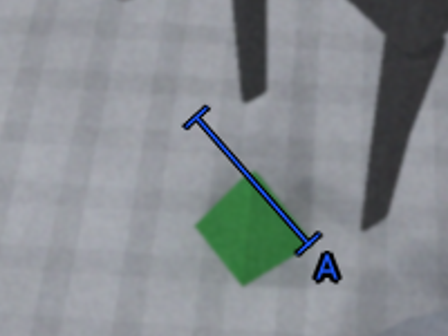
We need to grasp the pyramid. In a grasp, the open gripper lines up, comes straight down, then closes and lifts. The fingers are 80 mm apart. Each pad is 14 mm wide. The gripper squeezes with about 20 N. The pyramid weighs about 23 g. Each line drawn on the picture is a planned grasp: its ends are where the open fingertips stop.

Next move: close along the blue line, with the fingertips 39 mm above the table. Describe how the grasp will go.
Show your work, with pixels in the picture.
Open fingertips: (196, 117) and (308, 243)
Way in: clear.
The fingers overlap it by 3 mm from their tips.
Width at the pads: 8 mm
Once gripped, the pads press on it about 20° from head-on.
Weight: about 23 g
Center of mass: (253, 218), 0 mm horizontally from the middle of where it's gripped
The pads can hold that.
Answer: It's held firmly, and lifts cleanly.
